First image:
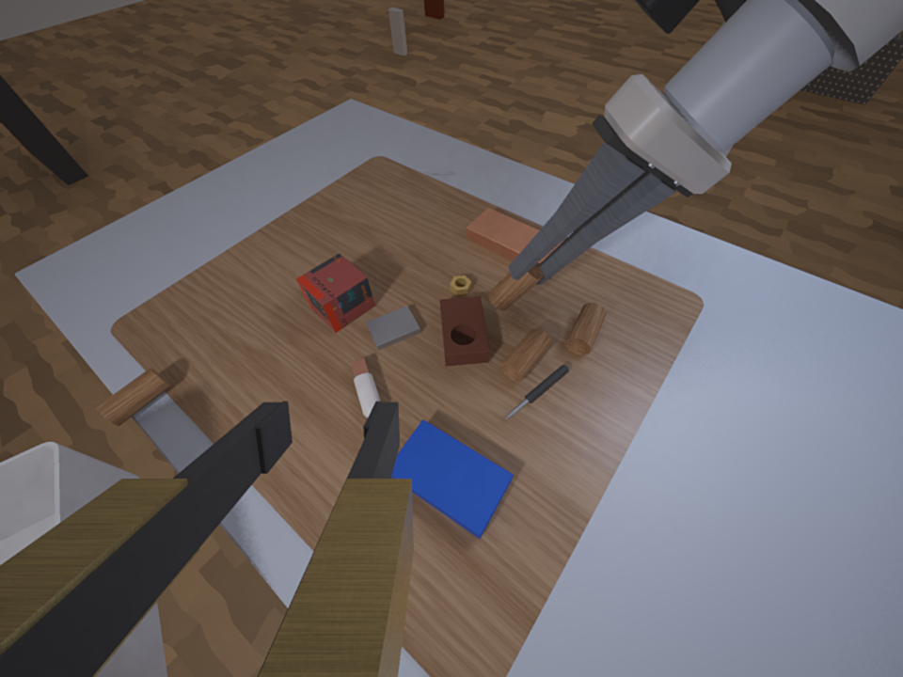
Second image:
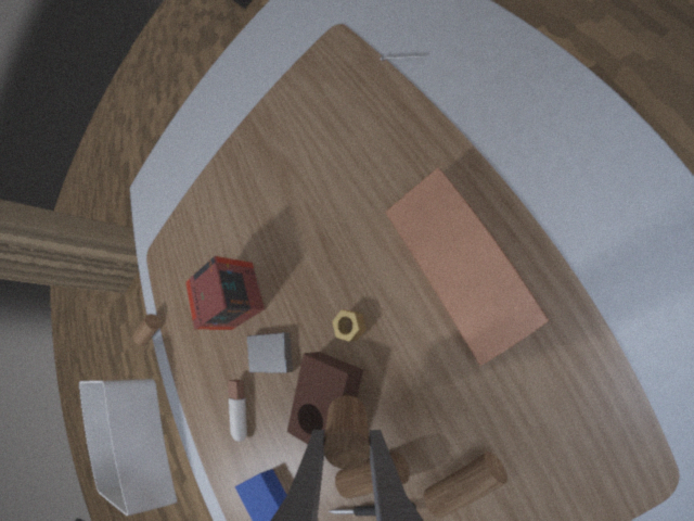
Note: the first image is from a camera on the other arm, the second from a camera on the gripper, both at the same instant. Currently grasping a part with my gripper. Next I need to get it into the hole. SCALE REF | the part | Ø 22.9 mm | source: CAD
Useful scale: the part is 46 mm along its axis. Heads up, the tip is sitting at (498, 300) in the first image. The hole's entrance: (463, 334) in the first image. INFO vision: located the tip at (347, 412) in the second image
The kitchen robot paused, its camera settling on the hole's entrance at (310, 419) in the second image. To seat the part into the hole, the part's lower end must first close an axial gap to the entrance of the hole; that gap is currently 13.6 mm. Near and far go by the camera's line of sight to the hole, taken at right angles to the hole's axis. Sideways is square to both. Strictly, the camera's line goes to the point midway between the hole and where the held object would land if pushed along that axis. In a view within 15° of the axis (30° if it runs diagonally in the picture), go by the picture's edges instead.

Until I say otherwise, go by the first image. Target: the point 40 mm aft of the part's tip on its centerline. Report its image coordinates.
(527, 273)
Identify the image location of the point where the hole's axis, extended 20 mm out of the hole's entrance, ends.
(463, 321)
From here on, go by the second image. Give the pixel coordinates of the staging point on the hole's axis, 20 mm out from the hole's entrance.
(290, 425)
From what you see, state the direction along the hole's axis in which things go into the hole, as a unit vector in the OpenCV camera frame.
[0.56, 0.14, 0.82]
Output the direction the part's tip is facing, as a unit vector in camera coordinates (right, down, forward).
[0.00, 0.00, 1.00]
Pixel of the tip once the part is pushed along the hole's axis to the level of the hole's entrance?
(358, 408)
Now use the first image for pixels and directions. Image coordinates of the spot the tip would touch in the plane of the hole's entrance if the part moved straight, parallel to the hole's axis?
(497, 309)
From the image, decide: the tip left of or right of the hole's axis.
right
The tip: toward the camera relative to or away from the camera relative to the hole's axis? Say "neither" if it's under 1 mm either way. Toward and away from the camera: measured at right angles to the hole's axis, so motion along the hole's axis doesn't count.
away
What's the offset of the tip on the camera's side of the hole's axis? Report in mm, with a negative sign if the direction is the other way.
-30
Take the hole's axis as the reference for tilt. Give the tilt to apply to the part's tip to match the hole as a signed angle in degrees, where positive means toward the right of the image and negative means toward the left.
+34°
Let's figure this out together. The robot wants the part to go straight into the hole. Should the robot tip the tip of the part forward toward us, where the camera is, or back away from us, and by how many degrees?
Back away from us, 6 degrees.
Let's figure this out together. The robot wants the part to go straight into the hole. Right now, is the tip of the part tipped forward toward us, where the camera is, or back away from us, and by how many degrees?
Forward toward us, 6 degrees.
